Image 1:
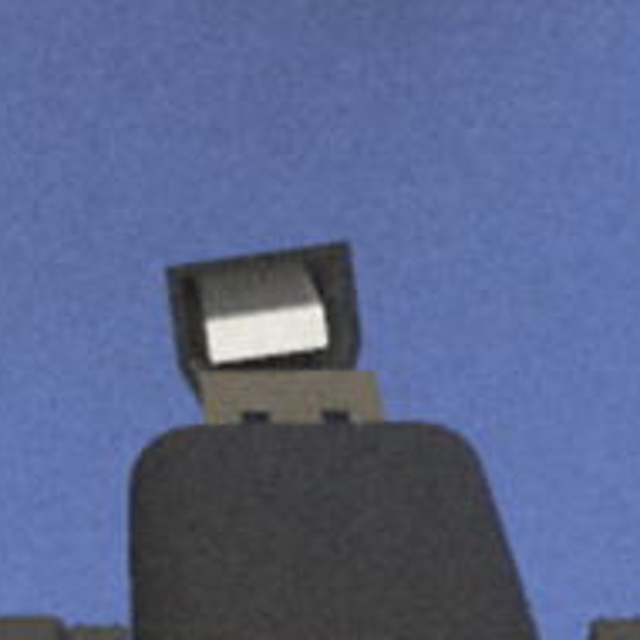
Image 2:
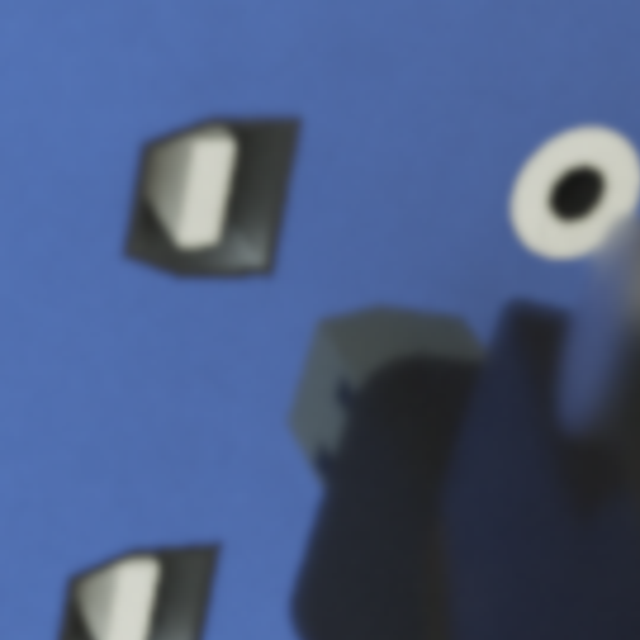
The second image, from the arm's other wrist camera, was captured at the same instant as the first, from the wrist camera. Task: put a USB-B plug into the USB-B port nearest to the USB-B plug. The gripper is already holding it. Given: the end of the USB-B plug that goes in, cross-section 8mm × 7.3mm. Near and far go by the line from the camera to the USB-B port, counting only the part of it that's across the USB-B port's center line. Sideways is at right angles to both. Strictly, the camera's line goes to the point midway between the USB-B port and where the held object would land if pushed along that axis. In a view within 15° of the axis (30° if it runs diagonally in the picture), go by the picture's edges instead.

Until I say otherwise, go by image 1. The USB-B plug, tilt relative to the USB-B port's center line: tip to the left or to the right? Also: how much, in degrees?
Right, 4 degrees
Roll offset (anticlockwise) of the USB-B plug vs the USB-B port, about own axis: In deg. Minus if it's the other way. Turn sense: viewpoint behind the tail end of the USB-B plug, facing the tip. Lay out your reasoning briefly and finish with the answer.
Across its tip, its midline runs from (201,444) to (373,442)
Matched to the USB-B port, that would run from (202,454) to (373,432)
So it's rolled about 7° clockwise
Answer: -7
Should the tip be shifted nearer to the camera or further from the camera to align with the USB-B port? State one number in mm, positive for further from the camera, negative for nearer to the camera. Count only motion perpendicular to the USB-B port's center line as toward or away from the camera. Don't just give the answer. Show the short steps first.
Image 1: tip at (287,443), USB-B port at (268,338)
Image 2: tip at (369,377), USB-B port at (210,198)
Let g be the gap along the axis, d the offset away from image 1's camera, and s the offset to the right in image 1
s ≈ -0.8 mm
In image 1 it looks 4.8 mm out along the axis: 0.27 g + 0.96 d + 0.01 s = 4.8
In image 2 it looks 11.6 mm out along the axis: 0.56 g - 0.41 d + 0.72 s = 11.6
Solving: g = 21.1 mm, d = -0.9 mm
Answer: 0.9
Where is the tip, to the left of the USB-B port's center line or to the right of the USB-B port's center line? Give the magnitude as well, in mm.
Left, 0.8 mm
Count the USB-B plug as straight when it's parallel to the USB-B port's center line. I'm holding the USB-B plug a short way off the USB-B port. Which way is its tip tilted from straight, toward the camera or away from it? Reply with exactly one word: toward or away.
toward
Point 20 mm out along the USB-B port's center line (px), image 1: (307,449)
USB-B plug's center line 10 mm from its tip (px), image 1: (302,539)
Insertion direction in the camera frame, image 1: [-0.04, -0.07, 1.00]
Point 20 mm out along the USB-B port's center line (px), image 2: (346,385)
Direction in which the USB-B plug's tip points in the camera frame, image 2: [-0.29, -0.31, 0.91]
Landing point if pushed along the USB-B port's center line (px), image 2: (225,184)
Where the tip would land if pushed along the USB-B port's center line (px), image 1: (250,328)
